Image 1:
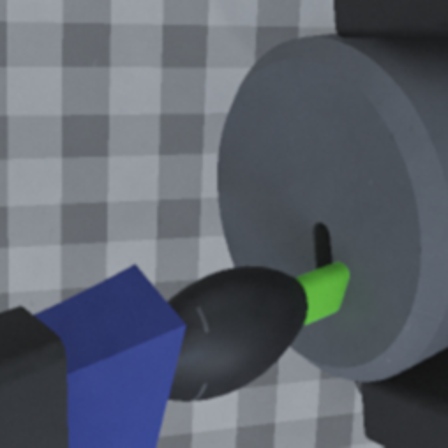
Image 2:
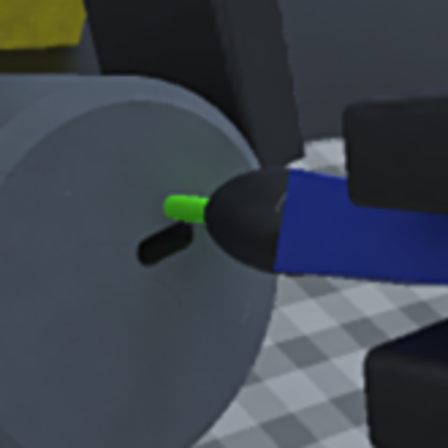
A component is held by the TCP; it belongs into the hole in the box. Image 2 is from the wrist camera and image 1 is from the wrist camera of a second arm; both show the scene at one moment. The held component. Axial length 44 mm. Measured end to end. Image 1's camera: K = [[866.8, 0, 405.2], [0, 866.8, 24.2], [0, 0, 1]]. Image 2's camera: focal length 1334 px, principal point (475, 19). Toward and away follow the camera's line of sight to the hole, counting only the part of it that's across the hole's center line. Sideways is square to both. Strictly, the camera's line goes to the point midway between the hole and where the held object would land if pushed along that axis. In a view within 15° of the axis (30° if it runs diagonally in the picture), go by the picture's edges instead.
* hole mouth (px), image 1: (323, 253)
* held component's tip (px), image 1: (337, 286)
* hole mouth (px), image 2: (166, 243)
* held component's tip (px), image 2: (188, 209)
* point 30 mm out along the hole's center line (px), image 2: (441, 285)
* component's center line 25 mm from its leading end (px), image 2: (410, 236)
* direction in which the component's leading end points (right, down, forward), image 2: [-0.75, 0.02, 0.66]
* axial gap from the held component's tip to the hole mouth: 0 mm
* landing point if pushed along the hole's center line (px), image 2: (187, 208)
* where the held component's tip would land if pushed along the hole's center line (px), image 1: (339, 285)

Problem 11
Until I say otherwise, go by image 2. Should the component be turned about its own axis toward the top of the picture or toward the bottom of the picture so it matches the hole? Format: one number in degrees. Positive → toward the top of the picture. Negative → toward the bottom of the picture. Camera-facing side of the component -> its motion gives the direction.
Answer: -29

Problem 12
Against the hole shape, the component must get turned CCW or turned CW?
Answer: CCW

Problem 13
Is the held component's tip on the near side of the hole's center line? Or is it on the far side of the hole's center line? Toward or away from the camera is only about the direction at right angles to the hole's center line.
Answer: far side
